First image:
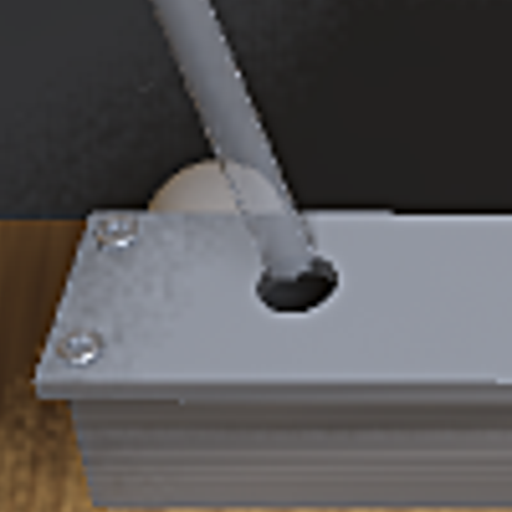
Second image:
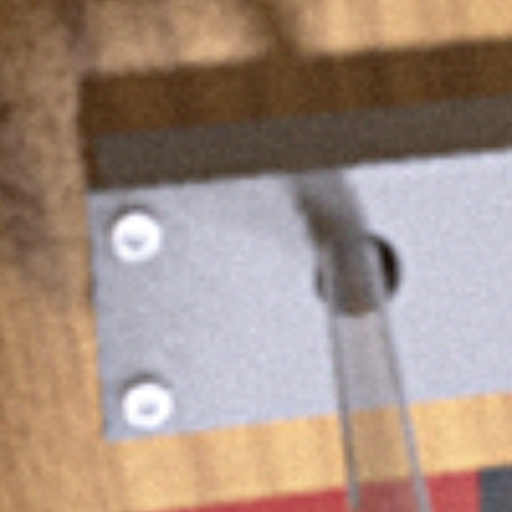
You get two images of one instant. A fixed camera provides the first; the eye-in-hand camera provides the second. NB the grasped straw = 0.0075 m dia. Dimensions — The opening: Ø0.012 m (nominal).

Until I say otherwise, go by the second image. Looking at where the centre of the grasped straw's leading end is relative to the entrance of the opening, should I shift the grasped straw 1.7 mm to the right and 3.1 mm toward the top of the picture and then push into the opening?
No. That move goes the wrong way. Tilt the grasped straw's tail end 10° to the right, pivoting on its leading end. Shift the grasped straw 1.7 mm to the right and 3.1 mm toward the bottom of the picture. Then guide it straight in.
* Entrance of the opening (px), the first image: (297, 283)
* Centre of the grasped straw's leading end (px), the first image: (289, 261)
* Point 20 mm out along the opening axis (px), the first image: (281, 188)
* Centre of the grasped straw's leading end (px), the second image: (348, 258)
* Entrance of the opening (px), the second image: (358, 274)
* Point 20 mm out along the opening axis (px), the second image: (398, 337)
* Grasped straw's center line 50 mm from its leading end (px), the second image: (378, 442)
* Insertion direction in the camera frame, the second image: [-0.19, -0.26, 0.95]
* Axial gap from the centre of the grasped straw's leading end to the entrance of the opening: 1.5 mm
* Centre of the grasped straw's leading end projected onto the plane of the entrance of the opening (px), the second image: (345, 254)
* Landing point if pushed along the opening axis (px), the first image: (290, 268)
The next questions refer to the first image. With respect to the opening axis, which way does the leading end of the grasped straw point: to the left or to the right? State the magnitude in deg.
Right, 10°
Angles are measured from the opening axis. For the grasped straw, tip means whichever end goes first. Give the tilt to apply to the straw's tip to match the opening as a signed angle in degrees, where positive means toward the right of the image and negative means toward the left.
-10°
